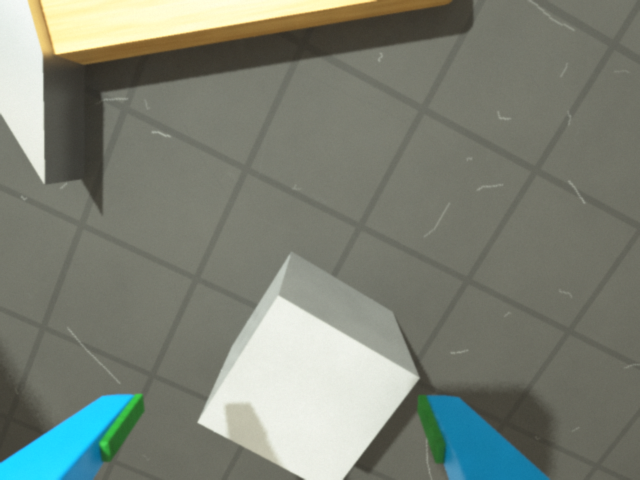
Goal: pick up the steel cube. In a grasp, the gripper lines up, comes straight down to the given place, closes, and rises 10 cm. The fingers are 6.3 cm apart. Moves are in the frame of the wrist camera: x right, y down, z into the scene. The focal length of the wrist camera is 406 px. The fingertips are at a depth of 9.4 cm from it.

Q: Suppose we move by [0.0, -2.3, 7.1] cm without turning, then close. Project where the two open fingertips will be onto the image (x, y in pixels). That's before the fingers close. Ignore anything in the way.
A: [220, 275] and [375, 275]

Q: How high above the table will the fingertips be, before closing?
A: 2.8 cm

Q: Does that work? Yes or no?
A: No

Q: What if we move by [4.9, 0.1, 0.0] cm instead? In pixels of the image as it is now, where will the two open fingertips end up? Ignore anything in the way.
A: [356, 404] and [630, 405]

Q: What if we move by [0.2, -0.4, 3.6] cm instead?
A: [200, 343] and [397, 343]

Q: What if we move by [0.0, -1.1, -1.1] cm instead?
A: [121, 371] and [430, 372]

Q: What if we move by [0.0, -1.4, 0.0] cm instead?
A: [144, 342] and [417, 342]
